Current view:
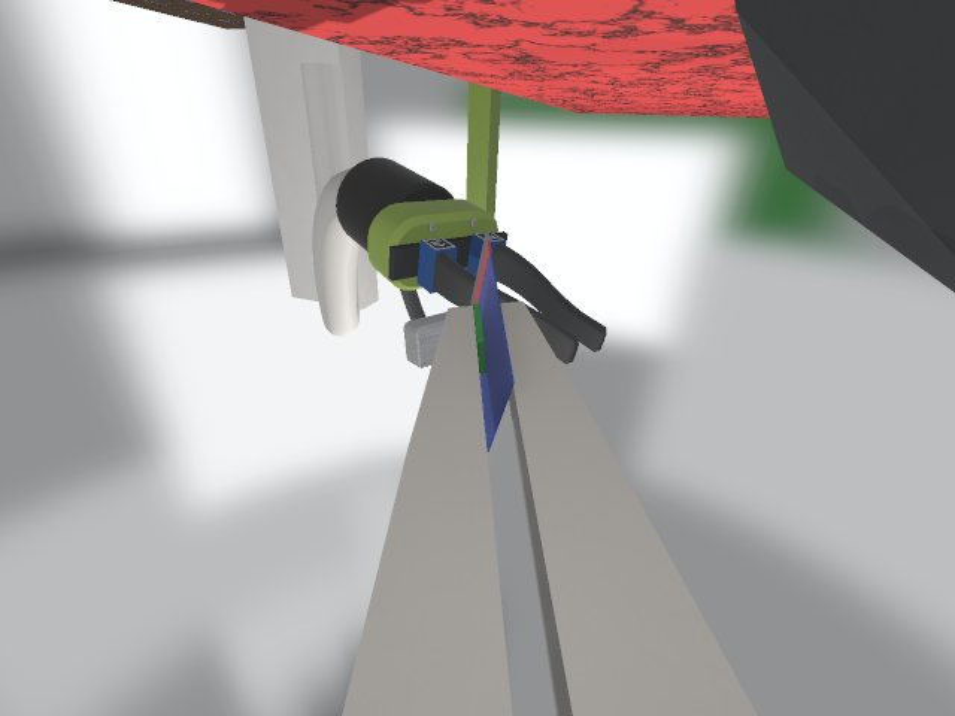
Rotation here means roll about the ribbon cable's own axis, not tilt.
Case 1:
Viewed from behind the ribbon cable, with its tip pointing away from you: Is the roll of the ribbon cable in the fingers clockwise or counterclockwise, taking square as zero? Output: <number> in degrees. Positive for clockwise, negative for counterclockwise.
13
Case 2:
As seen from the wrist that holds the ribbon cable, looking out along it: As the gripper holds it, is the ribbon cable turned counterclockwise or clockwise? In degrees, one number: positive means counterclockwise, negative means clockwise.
-13
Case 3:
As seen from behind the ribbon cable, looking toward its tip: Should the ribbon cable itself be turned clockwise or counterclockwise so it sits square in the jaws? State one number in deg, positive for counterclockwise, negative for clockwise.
13
